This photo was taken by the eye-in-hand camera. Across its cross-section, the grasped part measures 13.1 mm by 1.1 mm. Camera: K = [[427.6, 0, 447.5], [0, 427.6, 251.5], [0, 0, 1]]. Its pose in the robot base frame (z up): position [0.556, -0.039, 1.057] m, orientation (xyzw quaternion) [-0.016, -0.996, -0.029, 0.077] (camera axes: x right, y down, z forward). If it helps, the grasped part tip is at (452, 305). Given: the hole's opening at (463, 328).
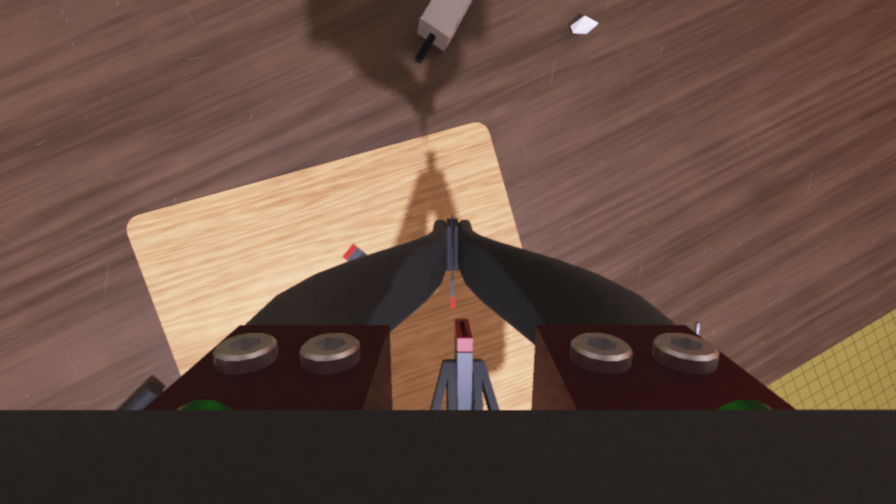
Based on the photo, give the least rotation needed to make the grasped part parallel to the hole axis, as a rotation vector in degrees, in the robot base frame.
[-13, 0, 2]

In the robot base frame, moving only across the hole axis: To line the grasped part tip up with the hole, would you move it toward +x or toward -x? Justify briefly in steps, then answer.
Move to the right ≈ 3.9 mm, along [-0.98, 0.03, 0.18]
Move away from the viewer ≈ 3.0 mm, along [-0.18, -0.19, -0.97]
x: 3.9 × -0.98 + 3.0 × -0.18 = -4.4 mm
So: -x

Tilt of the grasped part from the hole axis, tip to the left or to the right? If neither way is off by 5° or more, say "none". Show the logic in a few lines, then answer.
Tip at (452, 305)
30 mm back along its center line: (452, 221)
If it were straight, that would be at (452, 222)
The difference has a component of 0.7 px to the left
At about 2.89 px/mm, that's 0.7 / 2.89 = 0.2 mm
Its tail end leans asin(0.2 / 30) = 0° that way
So: none

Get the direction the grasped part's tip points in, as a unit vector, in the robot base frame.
[0.03, 1.00, 0.03]

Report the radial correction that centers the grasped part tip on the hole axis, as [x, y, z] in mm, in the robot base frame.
[-4.4, -0.4, -2.2]

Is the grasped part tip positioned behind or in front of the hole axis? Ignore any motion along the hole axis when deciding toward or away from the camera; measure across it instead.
In front

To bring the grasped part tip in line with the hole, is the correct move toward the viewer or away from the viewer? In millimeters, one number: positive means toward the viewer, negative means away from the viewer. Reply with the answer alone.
-3.0

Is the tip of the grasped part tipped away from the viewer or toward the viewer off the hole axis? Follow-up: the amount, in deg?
Toward, 13°

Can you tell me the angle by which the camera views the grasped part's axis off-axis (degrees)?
81°

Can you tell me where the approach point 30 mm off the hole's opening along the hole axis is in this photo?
(463, 248)

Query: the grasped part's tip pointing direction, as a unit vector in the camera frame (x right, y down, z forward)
[0.00, 1.00, 0.02]

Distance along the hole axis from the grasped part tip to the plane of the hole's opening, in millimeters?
9.8 mm

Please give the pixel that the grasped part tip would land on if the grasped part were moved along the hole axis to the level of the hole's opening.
(452, 331)
